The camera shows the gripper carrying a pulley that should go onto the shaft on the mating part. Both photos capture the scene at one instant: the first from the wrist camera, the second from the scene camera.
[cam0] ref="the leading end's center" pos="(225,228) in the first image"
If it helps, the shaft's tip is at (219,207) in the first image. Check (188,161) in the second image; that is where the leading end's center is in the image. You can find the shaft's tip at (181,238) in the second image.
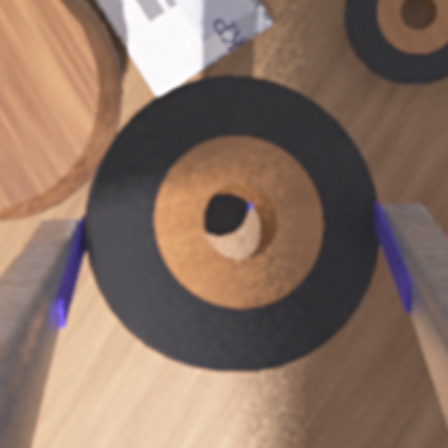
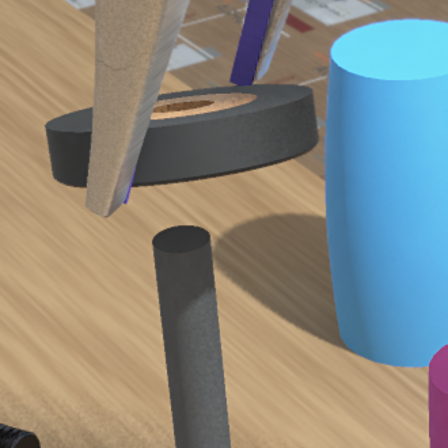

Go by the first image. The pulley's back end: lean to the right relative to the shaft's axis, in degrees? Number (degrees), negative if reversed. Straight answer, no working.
+13.7

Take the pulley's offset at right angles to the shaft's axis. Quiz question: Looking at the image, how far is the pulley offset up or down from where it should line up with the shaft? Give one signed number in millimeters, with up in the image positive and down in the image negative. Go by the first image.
-2.3 mm

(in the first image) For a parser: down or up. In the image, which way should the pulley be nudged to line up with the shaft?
up

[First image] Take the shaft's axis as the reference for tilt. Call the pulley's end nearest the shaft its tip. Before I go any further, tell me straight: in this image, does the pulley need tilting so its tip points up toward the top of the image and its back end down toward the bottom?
Yes

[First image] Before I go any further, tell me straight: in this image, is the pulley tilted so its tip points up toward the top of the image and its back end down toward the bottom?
No

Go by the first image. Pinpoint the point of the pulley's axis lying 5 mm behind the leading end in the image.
(233,224)

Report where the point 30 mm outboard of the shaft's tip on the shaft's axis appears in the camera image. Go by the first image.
(218,221)

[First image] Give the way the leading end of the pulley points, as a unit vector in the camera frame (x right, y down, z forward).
[-0.24, 0.13, 0.96]

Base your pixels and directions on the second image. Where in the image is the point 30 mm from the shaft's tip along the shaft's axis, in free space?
(164,80)

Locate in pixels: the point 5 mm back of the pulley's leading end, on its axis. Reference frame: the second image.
(184,132)

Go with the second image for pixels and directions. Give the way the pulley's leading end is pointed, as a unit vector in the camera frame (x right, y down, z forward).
[0.11, 0.98, 0.17]

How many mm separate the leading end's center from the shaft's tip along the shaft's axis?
14.9 mm

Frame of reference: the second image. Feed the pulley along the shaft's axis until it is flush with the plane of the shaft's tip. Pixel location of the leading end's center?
(196,238)

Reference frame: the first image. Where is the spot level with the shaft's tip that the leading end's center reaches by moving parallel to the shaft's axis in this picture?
(225,221)

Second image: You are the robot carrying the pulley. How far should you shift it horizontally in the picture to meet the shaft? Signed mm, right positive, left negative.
-2.5 mm

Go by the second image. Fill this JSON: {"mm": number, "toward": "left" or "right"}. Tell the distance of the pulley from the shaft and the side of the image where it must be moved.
{"mm": 2.5, "toward": "left"}
